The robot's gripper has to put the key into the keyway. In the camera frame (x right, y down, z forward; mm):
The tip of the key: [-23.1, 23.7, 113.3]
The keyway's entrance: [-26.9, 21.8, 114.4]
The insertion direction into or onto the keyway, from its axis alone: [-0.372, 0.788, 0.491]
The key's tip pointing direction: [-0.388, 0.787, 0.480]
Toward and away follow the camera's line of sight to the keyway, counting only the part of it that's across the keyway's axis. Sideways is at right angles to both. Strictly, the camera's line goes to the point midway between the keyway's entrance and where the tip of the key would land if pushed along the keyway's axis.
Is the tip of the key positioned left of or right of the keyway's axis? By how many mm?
right, 4.0 mm

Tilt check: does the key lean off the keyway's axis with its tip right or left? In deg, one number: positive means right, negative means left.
-1

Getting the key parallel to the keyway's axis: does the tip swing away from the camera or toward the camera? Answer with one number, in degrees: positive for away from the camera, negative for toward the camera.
1

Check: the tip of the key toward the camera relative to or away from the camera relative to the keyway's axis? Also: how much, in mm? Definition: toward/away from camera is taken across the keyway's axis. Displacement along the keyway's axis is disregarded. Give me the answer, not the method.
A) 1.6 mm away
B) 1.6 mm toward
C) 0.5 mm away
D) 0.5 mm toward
B
